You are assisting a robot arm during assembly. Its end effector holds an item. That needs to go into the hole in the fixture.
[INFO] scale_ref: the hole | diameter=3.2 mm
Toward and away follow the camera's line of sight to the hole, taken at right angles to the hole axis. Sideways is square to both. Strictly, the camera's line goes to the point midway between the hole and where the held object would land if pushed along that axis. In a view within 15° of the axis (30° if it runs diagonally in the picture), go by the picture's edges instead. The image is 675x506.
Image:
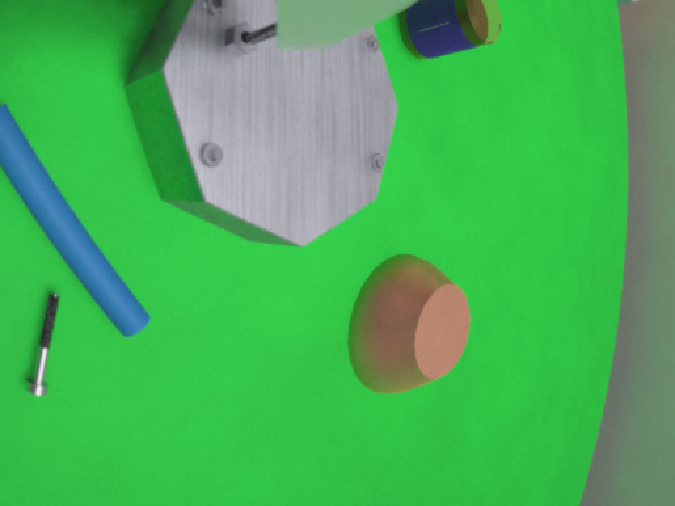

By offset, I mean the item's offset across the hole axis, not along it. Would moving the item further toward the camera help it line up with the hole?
No
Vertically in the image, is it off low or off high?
Low
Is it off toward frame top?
No
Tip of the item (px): (250, 39)
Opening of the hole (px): (246, 37)
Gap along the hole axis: 3 mm
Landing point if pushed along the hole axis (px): (242, 42)
